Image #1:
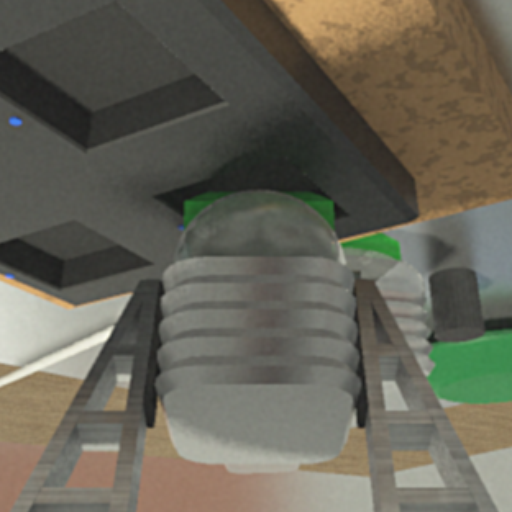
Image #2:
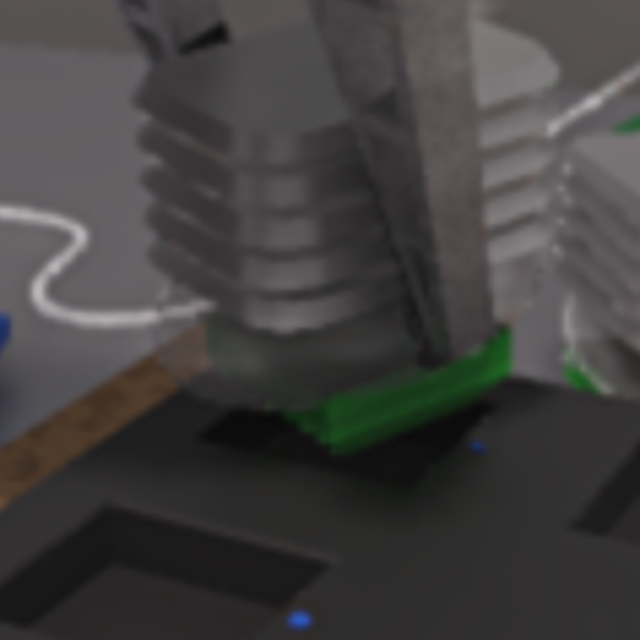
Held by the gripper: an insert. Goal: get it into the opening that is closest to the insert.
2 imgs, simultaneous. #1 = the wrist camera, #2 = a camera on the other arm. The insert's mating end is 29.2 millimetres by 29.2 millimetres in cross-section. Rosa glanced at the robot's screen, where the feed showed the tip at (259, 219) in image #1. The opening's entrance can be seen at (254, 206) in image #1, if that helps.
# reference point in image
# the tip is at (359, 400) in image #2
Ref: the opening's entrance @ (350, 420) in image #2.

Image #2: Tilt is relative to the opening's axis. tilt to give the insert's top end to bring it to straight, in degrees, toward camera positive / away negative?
-6°
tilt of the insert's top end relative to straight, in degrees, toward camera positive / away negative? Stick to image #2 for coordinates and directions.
+6°
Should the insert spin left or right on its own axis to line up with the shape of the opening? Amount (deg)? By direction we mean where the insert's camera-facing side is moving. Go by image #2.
Right, 29°
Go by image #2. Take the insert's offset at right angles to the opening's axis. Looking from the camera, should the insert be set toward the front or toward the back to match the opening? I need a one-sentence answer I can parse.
It should be set toward the front.
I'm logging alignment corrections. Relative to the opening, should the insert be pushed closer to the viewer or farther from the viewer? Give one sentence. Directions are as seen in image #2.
It should be pushed closer to the viewer.
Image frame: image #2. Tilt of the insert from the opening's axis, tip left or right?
Right
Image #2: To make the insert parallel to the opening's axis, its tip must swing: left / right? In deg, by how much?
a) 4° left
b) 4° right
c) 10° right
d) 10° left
a
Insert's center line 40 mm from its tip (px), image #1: (258, 394)
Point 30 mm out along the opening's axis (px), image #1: (258, 340)
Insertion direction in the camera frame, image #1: [-0.03, -0.91, 0.41]
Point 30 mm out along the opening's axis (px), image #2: (359, 204)
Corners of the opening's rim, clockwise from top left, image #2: (197, 437), (301, 361), (496, 404), (407, 488)
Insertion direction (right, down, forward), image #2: [-0.03, 0.89, 0.45]
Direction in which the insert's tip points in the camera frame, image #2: [0.05, 0.84, 0.53]
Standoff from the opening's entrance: 2.1 mm
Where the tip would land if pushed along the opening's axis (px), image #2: (358, 414)
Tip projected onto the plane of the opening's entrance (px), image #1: (259, 210)
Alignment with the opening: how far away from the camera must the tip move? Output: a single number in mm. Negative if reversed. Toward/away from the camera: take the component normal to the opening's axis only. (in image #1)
-2.0
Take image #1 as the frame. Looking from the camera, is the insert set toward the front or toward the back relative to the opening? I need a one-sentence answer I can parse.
It is set toward the back.
